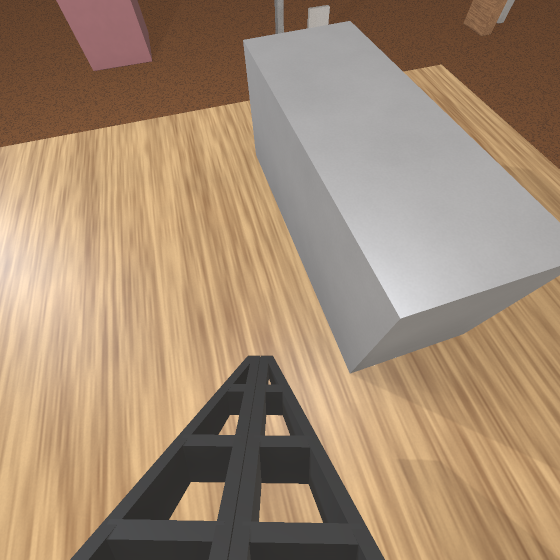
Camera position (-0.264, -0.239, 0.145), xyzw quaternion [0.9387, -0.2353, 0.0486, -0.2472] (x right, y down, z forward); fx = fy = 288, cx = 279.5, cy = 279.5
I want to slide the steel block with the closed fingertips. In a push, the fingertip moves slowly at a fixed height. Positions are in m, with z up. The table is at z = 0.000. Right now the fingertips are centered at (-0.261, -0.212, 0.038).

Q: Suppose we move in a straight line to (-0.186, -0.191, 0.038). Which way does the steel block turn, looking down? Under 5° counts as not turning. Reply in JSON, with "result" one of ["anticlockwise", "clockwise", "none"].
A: {"result": "anticlockwise"}

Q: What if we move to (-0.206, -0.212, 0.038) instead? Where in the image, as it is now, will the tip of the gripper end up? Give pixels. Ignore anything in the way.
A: (383, 297)

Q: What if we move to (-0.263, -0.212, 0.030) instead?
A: (258, 368)

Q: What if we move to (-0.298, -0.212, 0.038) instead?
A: (165, 412)
